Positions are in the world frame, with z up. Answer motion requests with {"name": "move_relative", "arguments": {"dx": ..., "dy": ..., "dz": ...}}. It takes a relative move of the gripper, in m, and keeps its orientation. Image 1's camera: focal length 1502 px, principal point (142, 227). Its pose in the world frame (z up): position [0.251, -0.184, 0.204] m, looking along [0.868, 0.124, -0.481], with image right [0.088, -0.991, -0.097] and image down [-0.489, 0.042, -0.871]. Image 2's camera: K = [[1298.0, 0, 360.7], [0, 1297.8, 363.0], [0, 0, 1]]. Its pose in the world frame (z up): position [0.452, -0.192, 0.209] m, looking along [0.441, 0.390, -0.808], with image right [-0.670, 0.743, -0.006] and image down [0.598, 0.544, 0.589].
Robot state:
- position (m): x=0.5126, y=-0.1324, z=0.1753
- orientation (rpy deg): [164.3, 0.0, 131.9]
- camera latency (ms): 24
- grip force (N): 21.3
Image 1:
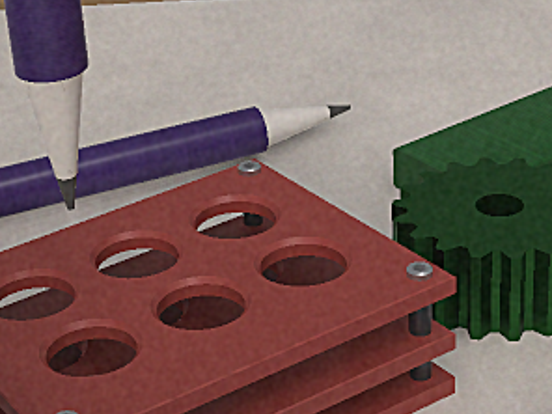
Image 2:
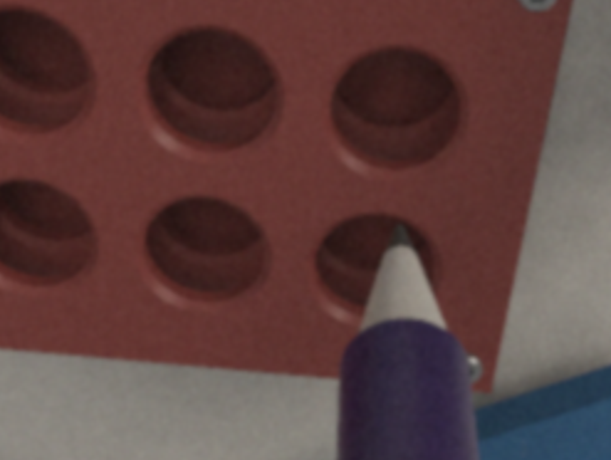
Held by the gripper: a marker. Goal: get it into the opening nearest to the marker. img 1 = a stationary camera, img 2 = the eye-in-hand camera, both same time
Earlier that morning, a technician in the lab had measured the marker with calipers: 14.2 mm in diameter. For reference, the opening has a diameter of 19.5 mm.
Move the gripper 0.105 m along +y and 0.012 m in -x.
{"name": "move_relative", "arguments": {"dx": -0.0120, "dy": 0.1050, "dz": 0.0000}}
